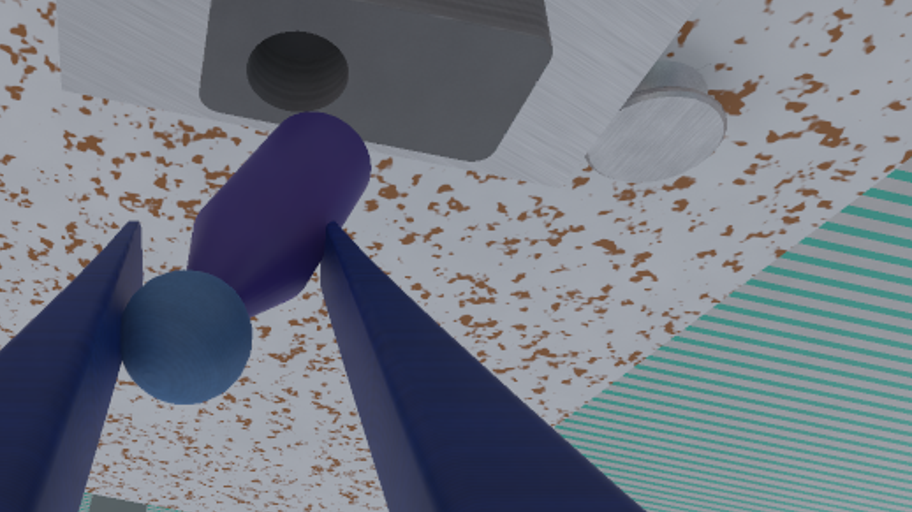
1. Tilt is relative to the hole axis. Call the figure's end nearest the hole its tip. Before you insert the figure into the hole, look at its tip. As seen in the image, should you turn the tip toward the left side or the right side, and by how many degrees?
The left side, 17.6 degrees

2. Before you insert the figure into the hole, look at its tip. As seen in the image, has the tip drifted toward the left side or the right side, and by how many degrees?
The right side, 17.6 degrees

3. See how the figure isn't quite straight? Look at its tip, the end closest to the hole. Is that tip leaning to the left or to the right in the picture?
Right

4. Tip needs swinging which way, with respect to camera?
Toward the camera.

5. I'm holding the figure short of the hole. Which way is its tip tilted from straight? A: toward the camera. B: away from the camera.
B

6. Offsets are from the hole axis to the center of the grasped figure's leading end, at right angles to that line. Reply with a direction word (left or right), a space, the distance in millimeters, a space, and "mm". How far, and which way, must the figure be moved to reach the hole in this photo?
left 7.2 mm

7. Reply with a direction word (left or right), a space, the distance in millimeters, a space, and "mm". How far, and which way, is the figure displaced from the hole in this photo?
right 7.2 mm
